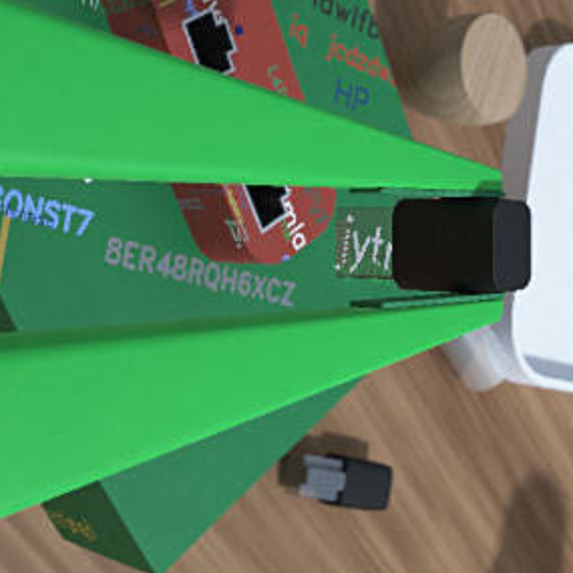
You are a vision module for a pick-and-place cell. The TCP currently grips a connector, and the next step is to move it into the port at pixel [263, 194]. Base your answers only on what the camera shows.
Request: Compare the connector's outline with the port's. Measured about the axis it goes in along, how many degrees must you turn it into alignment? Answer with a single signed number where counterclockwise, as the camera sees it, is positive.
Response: +29 degrees

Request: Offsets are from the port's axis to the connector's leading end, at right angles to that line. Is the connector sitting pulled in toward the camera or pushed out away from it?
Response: Pulled in toward the camera, 12.4 mm.

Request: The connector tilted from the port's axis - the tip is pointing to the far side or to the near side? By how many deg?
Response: 1° to the near side

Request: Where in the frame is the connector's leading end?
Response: (347, 242)

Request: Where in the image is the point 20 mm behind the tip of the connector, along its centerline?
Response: (436, 244)

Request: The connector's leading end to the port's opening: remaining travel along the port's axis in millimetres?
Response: 37.0 mm

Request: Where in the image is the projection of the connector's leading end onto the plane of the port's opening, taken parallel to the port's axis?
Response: (216, 240)

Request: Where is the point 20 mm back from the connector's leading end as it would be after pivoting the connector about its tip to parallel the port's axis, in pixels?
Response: (434, 243)

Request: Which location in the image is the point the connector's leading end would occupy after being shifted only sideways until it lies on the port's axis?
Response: (395, 190)
